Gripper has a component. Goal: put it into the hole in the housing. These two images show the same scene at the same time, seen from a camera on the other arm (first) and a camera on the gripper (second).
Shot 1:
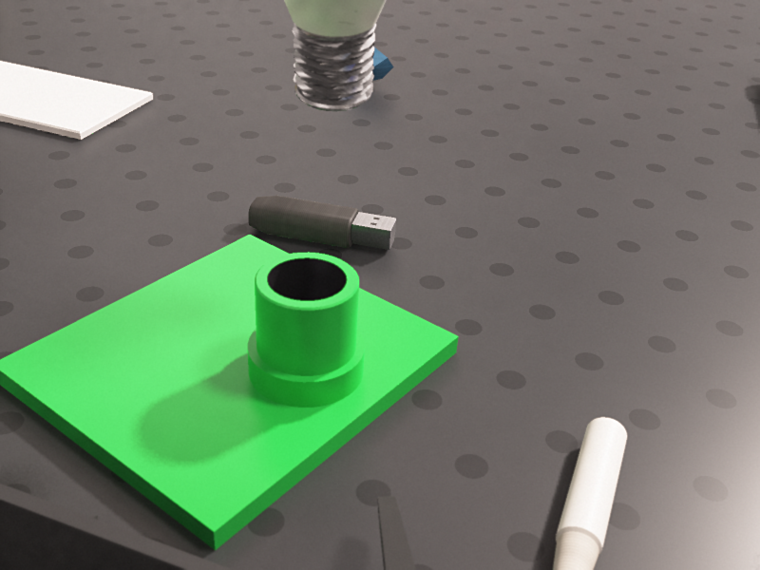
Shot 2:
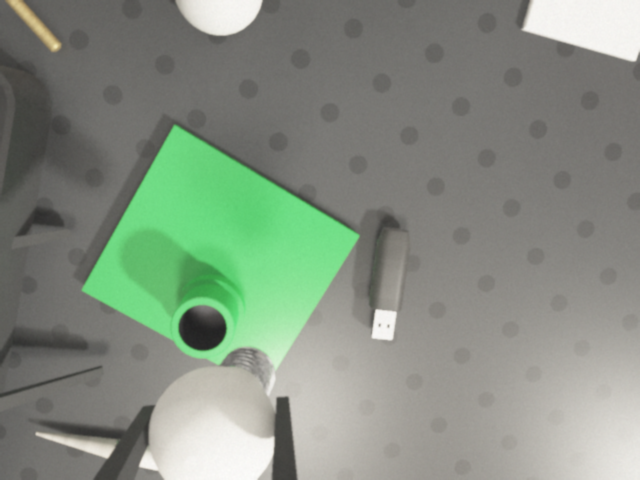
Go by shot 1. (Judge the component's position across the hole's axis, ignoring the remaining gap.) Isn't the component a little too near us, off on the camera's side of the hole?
No

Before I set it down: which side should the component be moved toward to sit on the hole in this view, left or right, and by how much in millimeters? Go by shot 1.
Left, 5 millimeters

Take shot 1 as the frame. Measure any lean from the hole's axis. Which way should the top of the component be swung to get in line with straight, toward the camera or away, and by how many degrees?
Away from the camera, 10°

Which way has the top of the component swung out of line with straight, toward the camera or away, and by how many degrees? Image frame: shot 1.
Toward the camera, 10°

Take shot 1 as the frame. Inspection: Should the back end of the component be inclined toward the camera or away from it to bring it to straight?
The back end should be inclined 10° away from the camera.
